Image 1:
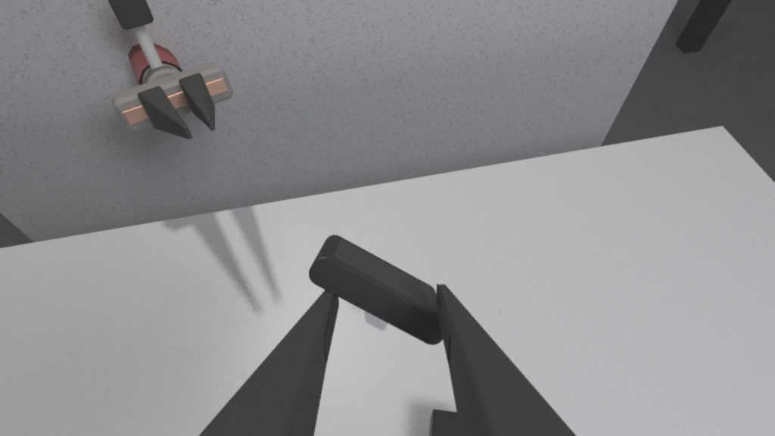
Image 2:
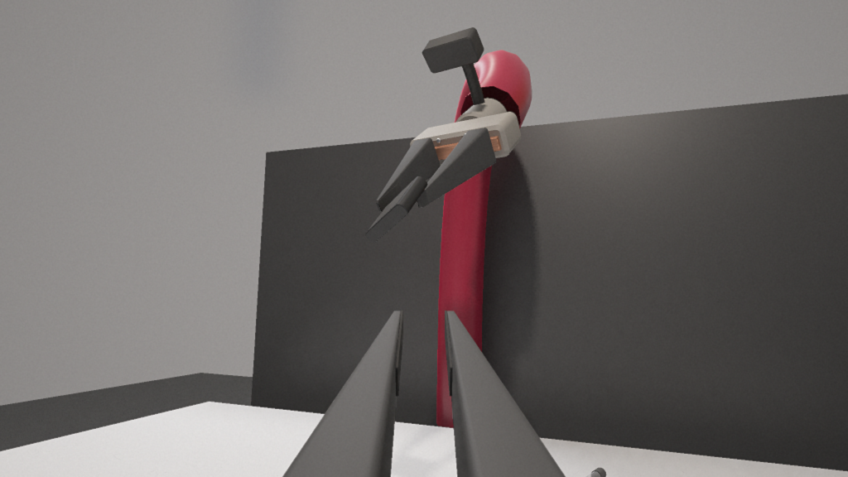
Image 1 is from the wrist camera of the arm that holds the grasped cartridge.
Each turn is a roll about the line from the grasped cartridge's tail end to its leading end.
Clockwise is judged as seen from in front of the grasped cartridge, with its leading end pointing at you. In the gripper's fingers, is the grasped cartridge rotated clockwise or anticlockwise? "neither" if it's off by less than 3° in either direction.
anticlockwise
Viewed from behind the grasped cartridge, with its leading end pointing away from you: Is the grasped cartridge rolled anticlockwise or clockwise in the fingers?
clockwise
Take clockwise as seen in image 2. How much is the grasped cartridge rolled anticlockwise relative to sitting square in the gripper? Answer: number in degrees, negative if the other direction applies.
29
